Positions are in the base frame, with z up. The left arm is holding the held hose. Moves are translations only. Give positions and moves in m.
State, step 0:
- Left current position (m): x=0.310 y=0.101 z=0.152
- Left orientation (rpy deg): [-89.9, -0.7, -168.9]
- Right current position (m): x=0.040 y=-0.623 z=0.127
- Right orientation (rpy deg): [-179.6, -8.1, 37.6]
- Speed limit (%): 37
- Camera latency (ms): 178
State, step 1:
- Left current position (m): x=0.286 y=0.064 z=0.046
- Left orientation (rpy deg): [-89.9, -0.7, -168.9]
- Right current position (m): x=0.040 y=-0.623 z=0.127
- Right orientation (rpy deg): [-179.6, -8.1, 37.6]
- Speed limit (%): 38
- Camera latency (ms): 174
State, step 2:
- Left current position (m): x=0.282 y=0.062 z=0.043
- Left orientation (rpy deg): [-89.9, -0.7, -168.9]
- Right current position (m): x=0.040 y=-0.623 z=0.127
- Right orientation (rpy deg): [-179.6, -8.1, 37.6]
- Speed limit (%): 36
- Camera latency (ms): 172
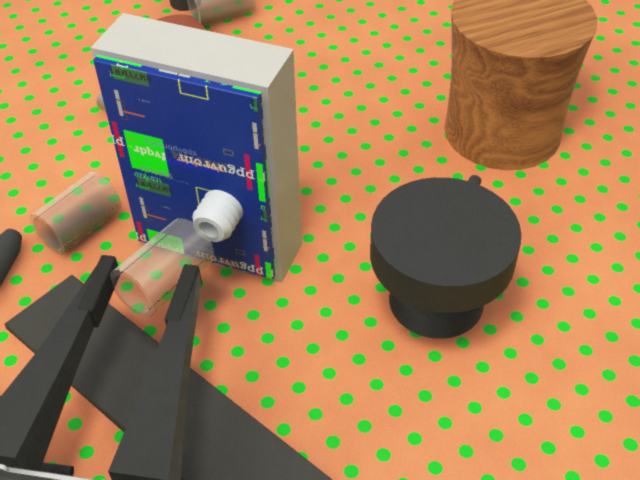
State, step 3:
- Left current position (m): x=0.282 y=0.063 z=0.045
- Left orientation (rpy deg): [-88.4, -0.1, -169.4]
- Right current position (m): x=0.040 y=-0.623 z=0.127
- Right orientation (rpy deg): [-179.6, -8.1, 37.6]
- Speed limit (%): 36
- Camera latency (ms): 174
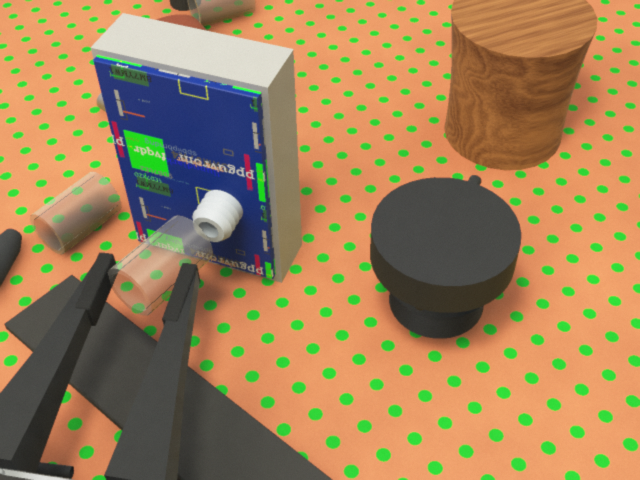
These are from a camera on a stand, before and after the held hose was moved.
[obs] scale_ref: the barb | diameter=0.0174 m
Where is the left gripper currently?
x=0.282 y=0.063 z=0.045

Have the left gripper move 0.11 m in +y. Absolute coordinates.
x=0.282 y=0.173 z=0.045

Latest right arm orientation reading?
[-179.6, -8.1, 37.6]

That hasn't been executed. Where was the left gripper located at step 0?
x=0.310 y=0.101 z=0.152
